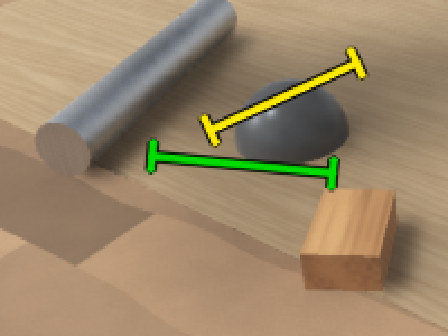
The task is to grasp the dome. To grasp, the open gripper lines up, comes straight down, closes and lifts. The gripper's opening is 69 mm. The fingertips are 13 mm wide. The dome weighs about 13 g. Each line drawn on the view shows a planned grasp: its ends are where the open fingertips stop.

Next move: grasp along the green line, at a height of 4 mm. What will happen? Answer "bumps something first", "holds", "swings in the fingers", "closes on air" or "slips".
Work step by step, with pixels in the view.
Open fingertips: (152, 156) and (332, 173)
Way in: clear.
Between the pads: nothing. They close 2 mm to the side of it.
Answer: closes on air
